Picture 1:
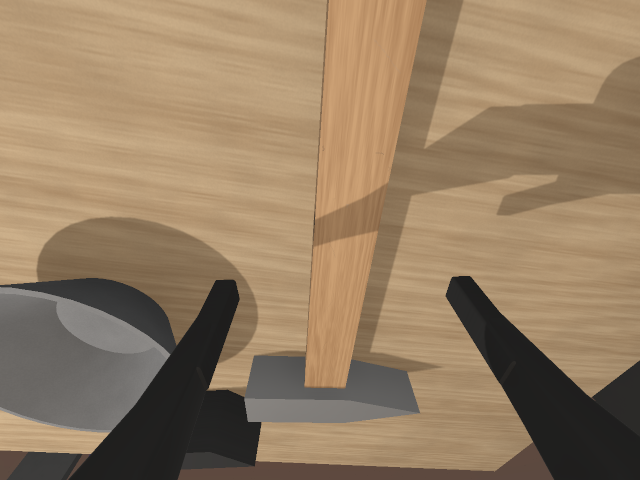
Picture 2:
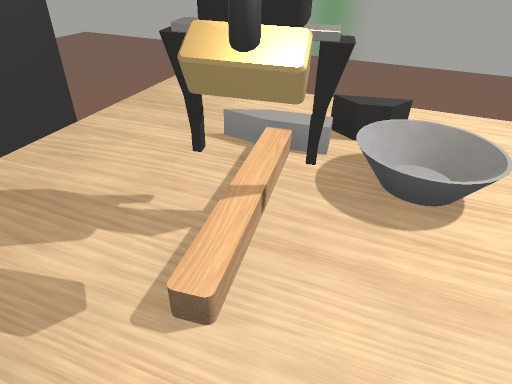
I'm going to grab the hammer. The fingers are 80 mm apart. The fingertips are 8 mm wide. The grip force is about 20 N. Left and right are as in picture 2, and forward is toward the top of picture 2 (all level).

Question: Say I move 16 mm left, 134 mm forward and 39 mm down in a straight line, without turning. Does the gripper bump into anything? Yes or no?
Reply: Yes
